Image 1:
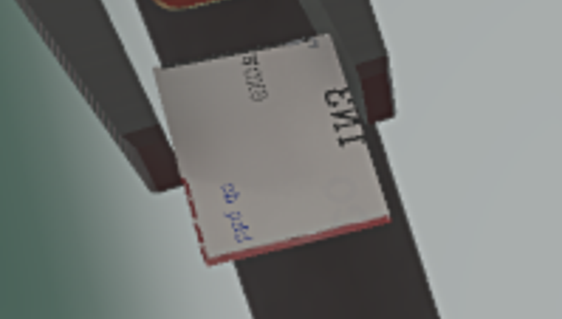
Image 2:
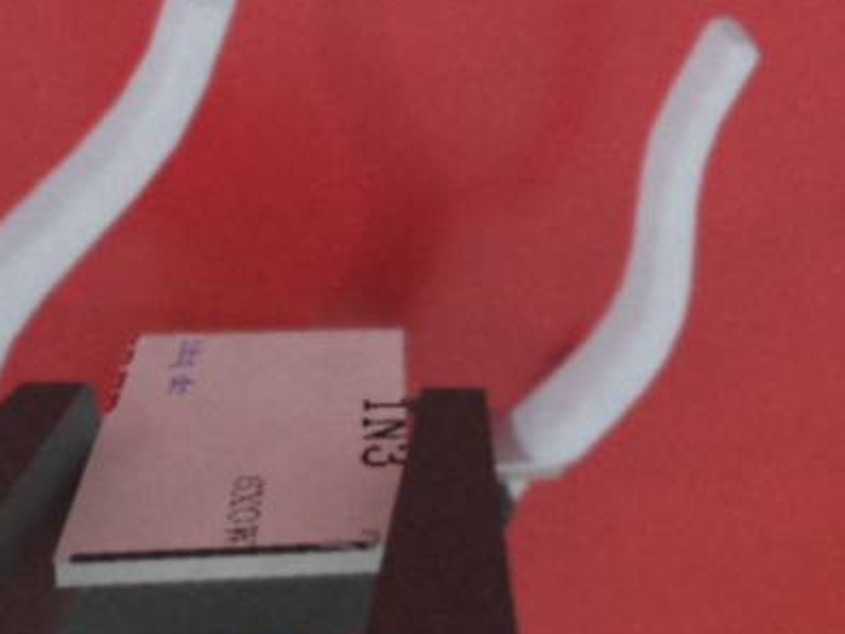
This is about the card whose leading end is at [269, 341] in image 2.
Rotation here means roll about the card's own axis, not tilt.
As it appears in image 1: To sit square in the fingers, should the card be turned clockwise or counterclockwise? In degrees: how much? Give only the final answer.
2 deg clockwise
